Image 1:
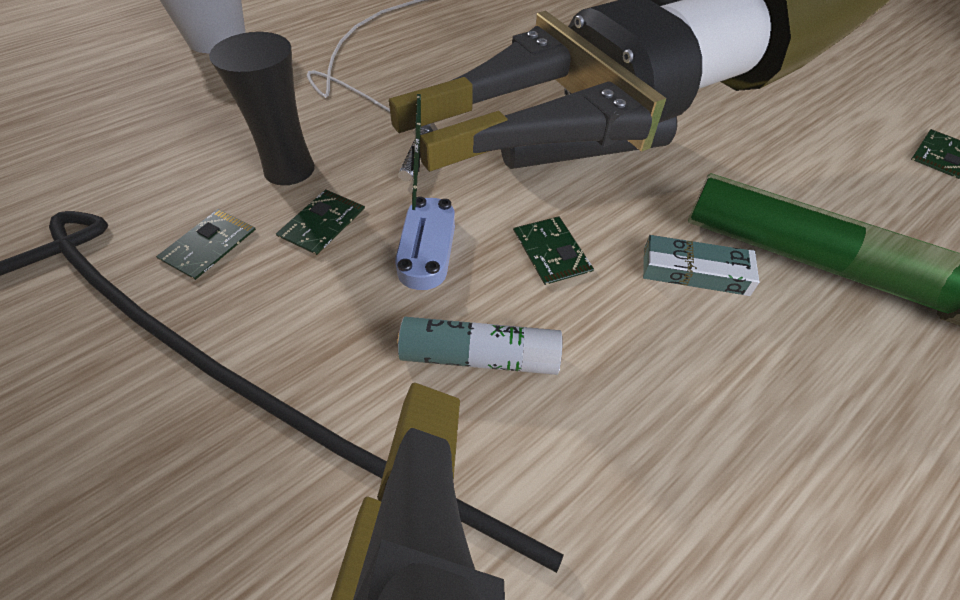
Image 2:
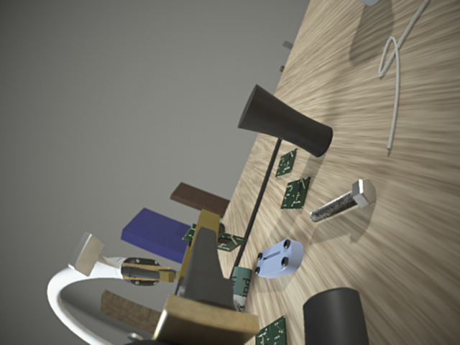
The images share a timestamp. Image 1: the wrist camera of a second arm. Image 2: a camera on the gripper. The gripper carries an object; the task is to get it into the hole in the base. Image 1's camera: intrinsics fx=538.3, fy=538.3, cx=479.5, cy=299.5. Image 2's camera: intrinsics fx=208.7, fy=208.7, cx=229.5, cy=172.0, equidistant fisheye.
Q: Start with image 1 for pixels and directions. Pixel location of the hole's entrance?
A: (418, 236)

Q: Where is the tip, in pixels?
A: (414, 192)

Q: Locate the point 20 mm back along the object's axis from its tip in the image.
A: (416, 152)

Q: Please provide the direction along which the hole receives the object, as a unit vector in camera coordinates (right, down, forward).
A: [-0.02, 0.61, 0.79]

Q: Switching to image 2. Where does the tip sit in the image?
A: (238, 245)

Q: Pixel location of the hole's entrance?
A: (271, 255)

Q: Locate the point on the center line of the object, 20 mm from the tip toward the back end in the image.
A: (212, 239)

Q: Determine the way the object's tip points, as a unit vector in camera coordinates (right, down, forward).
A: [0.90, 0.34, 0.28]

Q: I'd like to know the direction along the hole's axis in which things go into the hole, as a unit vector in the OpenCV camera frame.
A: [0.93, 0.36, 0.12]

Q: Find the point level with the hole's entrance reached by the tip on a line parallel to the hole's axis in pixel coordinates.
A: (271, 255)

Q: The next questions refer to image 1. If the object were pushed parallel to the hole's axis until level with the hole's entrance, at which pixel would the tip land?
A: (418, 236)

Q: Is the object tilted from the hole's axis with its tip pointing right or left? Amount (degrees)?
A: 7.6° left

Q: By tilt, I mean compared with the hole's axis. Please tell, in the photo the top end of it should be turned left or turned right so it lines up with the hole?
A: left

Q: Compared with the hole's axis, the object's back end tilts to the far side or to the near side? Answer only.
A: Far side

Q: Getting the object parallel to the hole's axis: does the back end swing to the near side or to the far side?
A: Near side

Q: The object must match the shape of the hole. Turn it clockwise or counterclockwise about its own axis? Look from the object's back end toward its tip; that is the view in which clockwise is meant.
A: Clockwise

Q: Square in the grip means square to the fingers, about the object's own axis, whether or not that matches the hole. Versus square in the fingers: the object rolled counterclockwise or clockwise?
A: Clockwise
